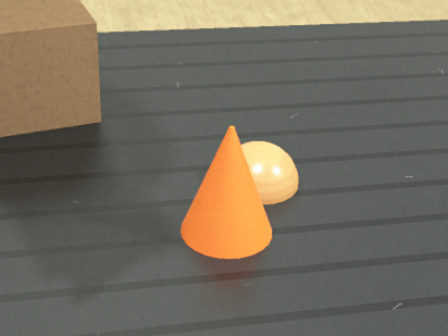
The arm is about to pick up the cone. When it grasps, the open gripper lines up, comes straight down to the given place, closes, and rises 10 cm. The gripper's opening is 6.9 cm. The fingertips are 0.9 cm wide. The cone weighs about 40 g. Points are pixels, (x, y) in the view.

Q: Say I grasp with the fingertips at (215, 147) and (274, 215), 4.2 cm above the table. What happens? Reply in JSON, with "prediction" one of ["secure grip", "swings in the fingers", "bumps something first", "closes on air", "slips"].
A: {"prediction": "secure grip"}
